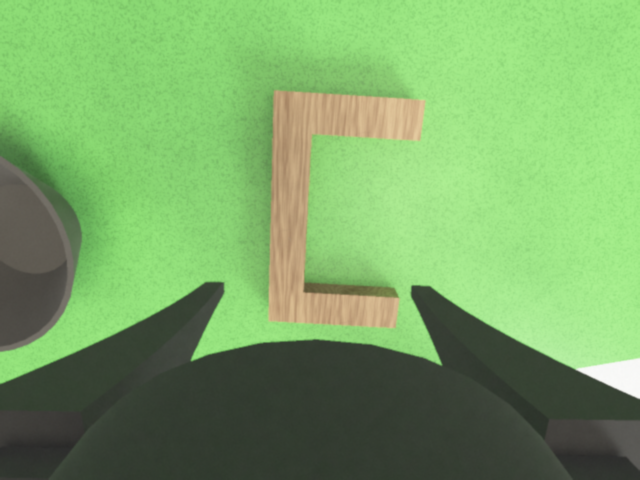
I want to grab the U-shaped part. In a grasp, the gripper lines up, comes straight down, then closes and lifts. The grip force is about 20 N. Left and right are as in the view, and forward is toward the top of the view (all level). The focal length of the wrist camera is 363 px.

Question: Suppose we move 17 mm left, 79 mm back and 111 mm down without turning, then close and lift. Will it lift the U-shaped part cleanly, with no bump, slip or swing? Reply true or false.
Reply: false

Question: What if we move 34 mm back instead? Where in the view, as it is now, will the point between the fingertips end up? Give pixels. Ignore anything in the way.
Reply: (317, 368)

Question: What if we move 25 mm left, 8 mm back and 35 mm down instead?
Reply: (264, 273)
